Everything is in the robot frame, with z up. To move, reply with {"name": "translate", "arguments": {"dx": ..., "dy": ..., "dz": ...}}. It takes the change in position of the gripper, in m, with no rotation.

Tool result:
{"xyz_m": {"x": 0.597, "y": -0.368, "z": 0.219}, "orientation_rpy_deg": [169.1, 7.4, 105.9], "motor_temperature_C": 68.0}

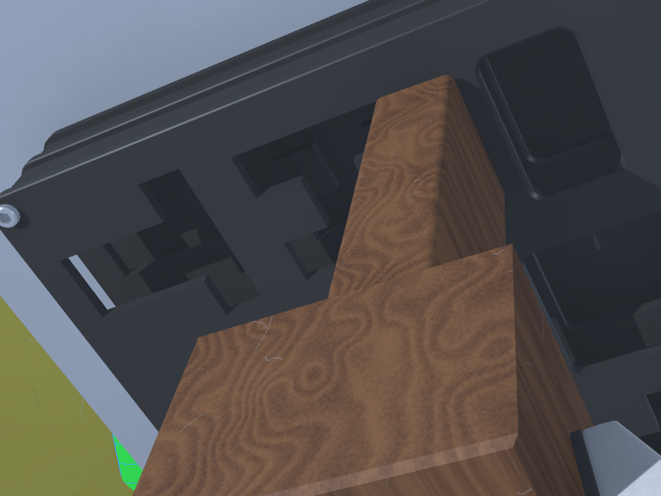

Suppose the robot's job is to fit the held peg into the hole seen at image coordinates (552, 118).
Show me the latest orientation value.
[169.1, 7.4, 105.9]

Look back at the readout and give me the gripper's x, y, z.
{"x": 0.597, "y": -0.368, "z": 0.219}

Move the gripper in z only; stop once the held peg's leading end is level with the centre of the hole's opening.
{"name": "translate", "arguments": {"dx": 0.000, "dy": 0.000, "dz": -0.002}}

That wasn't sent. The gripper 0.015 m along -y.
{"name": "translate", "arguments": {"dx": 0.000, "dy": -0.015, "dz": 0.000}}
